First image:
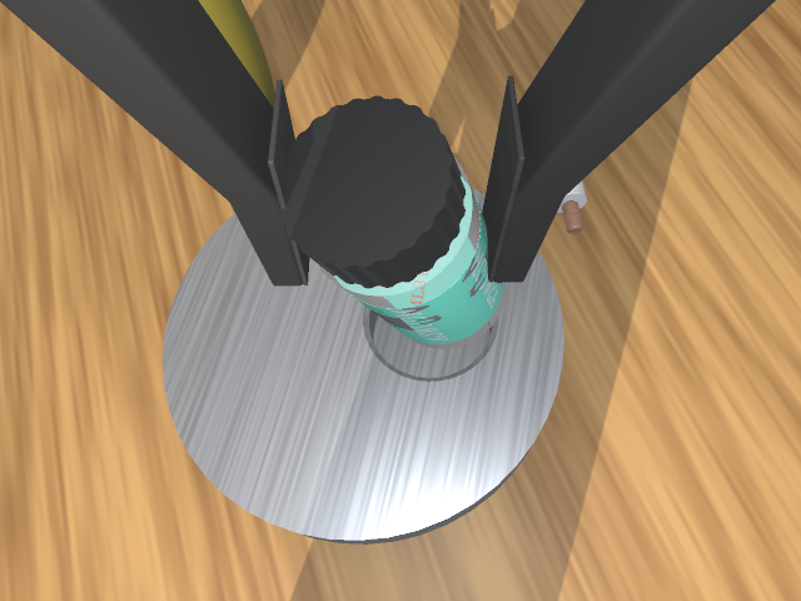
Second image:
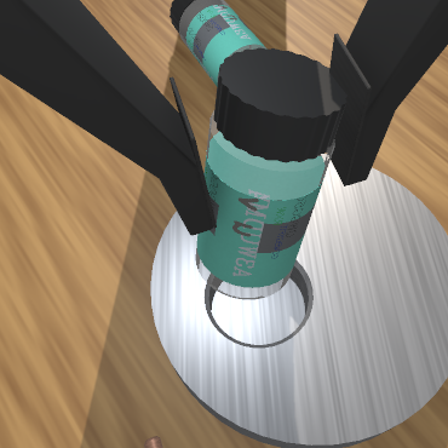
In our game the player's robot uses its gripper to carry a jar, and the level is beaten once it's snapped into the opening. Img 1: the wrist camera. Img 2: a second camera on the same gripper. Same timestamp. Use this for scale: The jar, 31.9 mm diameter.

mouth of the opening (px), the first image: (430, 316)
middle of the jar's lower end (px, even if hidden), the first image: (446, 290)
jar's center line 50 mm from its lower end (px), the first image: (391, 219)
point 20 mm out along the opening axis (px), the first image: (428, 287)
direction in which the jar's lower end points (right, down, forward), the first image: [0.28, 0.26, 0.92]
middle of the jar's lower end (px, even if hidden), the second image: (243, 262)
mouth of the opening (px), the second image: (259, 293)
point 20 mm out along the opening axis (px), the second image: (260, 270)
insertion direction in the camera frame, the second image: [-0.04, 0.53, 0.85]
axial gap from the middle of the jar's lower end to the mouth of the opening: 23.3 mm
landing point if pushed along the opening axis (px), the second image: (244, 290)
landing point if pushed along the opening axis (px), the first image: (446, 324)
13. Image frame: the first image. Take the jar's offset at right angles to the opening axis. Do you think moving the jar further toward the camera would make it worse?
Yes
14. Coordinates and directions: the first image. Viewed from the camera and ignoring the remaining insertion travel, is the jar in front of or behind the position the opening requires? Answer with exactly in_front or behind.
in_front
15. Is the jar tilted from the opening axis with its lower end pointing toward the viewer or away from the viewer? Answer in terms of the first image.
away
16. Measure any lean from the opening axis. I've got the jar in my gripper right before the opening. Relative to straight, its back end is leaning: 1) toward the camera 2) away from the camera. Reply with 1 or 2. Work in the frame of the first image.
1
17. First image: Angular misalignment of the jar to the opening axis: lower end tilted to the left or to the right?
right
